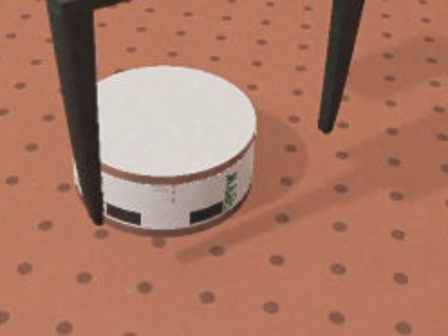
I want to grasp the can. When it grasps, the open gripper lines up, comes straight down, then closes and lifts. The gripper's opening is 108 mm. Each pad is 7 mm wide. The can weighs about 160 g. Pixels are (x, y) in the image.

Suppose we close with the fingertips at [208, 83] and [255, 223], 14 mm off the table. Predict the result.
It slips out as the fingers close.
